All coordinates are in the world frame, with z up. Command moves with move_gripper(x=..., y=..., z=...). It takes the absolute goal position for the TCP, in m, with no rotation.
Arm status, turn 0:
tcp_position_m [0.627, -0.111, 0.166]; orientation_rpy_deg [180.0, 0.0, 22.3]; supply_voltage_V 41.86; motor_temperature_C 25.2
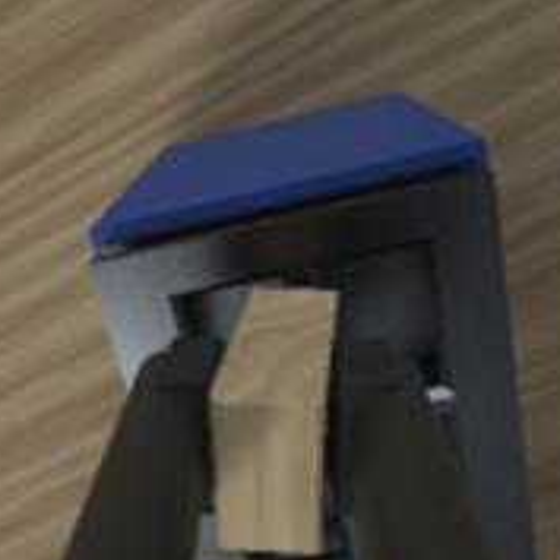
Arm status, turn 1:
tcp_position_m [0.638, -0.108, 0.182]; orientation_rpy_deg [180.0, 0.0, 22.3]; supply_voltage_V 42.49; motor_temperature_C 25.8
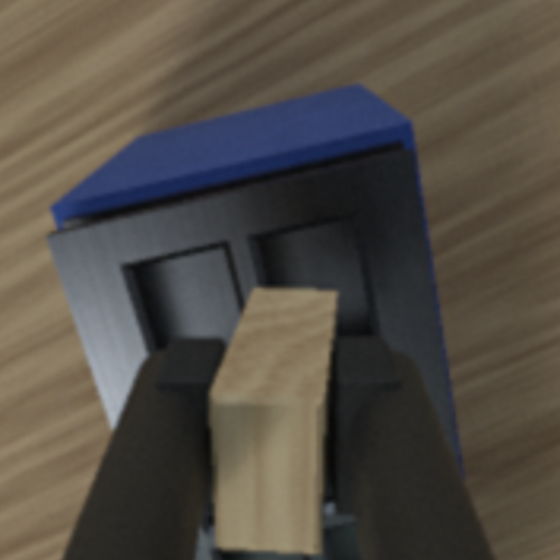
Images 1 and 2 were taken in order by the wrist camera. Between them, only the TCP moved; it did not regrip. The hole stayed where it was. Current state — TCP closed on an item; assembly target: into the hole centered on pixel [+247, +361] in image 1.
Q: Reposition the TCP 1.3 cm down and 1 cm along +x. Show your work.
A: Now at [0.638, -0.108, 0.182]
Move by [0.010, 0.000, -0.013]
x: 0.638 + 0.010 = 0.648
y: -0.108 + 0.000 = -0.108
z: 0.182 - 0.013 = 0.169
Answer: move_gripper(x=0.648, y=-0.108, z=0.169)

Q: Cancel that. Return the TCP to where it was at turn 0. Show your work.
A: Now at [0.638, -0.108, 0.182]
Move by [-0.011, -0.003, -0.016]
x: 0.638 - 0.011 = 0.627
y: -0.108 - 0.003 = -0.111
z: 0.182 - 0.016 = 0.166
Answer: move_gripper(x=0.627, y=-0.111, z=0.166)

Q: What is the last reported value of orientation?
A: [180.0, 0.0, 22.3]
